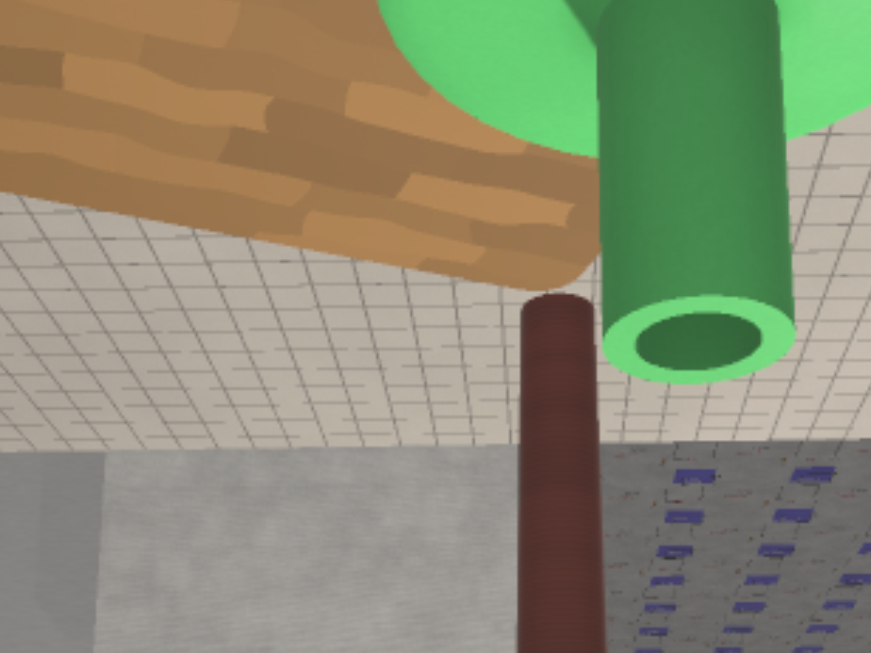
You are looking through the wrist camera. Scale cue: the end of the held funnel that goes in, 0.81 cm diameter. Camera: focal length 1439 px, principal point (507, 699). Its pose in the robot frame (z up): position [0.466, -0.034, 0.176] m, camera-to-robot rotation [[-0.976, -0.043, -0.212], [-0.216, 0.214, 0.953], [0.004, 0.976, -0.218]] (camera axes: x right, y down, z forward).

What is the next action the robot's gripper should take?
Shift the held funnel 12.7 mm right and 12.1 mm away from the camera. Then guide it straight in.
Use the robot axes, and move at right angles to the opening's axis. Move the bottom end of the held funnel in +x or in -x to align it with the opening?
-x
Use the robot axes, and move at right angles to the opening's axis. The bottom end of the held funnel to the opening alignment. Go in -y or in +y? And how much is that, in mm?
7.6 mm +y
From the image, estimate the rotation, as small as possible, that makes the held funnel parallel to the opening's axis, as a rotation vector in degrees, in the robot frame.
[0, 0, 0]
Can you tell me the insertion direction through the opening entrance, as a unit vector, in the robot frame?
[0.00, 0.00, -1.00]
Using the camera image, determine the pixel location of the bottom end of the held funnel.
(557, 311)
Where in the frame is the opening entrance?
(698, 342)
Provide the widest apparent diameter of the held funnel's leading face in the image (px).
74
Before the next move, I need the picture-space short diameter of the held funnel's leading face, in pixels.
35
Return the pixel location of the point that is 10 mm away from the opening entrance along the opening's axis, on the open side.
(701, 441)
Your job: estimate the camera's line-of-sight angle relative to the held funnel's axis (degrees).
62
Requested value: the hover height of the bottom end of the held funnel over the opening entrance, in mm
2.3
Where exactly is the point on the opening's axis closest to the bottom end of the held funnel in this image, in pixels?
(698, 365)
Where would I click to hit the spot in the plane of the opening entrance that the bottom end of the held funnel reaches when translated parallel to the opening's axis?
(557, 286)
